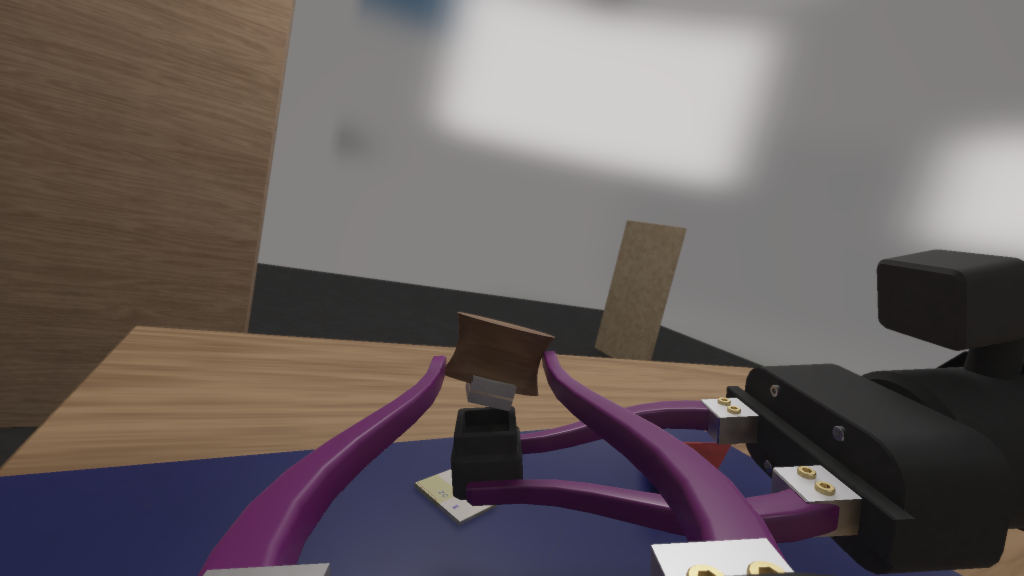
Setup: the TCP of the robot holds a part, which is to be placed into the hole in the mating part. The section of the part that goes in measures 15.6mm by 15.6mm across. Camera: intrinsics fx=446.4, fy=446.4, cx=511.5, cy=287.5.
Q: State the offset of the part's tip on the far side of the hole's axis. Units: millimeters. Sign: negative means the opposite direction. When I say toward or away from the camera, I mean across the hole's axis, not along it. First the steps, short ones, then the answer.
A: Tip at (486, 399), hole at (486, 420)
Gap along the axis ≈ 5.6 mm
Pushed straight in, it lands at (487, 413)
Its miss has a component of 6.2 px to the far side
Scale that way ≈ 1.29 px/mm
Offset = 6.2 / 1.29 = 4.8 mm
=> +4.8
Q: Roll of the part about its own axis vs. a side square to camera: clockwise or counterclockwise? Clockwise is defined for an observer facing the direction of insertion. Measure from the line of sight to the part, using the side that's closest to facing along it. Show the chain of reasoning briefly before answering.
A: Across its tip, its midline runs from (466, 395) to (505, 403)
Square to the camera, that would run from (466, 394) to (505, 405)
So it's rolled about 10° counterclockwise
=> Counterclockwise
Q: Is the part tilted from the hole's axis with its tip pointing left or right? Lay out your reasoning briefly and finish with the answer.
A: Tip at (486, 399)
20 mm back along its center line: (501, 347)
If it were straight, that would be at (484, 347)
The difference has a component of 17.1 px right
At about 2.78 px/mm, that's 17.1 / 2.78 = 6.2 mm
Its back end leans asin(6.2 / 20) = 18° that way, so its tip points left
=> Left
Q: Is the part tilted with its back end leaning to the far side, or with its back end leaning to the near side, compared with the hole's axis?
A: Far side
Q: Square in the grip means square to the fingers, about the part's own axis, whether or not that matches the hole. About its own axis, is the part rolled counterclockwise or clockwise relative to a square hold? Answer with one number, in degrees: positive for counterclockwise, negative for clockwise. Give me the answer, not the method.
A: +7
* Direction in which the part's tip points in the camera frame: [-0.27, 0.96, 0.04]
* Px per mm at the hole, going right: 2.8
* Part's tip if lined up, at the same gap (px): (485, 405)
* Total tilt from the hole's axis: 19°
